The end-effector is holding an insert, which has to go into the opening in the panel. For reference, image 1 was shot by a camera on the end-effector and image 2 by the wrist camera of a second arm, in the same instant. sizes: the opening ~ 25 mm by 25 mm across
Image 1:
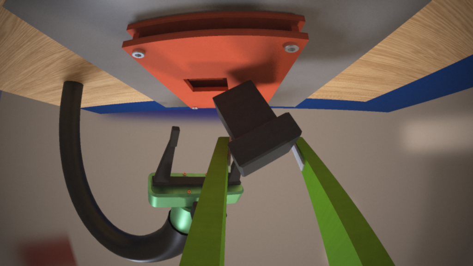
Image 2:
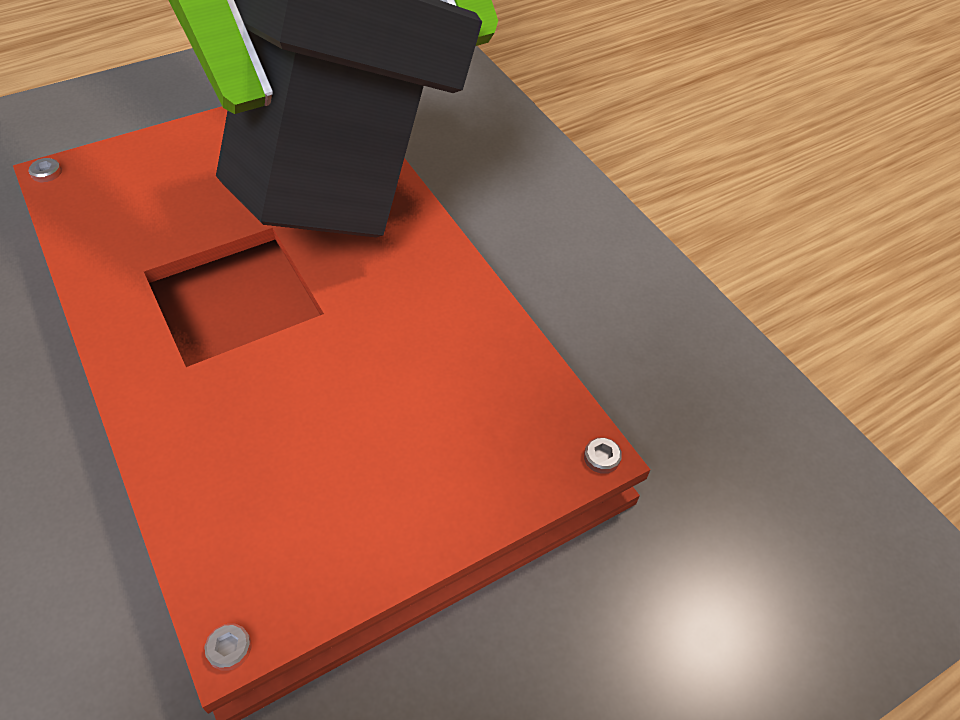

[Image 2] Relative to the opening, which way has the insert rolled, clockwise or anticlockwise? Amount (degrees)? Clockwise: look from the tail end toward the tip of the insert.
0 degrees

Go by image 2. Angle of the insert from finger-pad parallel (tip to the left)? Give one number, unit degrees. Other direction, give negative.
+28

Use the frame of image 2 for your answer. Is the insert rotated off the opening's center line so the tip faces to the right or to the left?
Left

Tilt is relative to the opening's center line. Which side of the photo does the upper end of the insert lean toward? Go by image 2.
The right.

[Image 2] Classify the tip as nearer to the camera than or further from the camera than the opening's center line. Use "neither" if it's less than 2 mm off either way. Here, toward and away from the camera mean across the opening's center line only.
Further

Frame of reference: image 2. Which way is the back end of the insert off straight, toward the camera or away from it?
Away from the camera, by 23°.

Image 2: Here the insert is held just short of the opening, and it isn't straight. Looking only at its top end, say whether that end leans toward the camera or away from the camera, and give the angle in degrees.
Away from the camera, 23°
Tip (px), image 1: [233, 98]
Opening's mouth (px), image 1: [207, 85]
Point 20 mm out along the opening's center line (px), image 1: [206, 116]
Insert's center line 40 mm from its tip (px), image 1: [268, 157]
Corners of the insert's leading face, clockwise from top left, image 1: [213, 97], [248, 80], [249, 100], [219, 114]
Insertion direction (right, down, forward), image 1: [0.00, -1.00, 0.08]
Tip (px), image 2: [298, 209]
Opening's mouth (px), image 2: [232, 292]
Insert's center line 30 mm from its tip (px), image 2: [336, 39]
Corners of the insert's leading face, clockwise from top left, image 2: [220, 182], [327, 197], [376, 237], [262, 224]
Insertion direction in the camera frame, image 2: [-0.04, 0.61, 0.79]
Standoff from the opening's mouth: 10 mm
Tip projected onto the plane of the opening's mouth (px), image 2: [305, 248]
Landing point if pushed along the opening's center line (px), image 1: [233, 82]
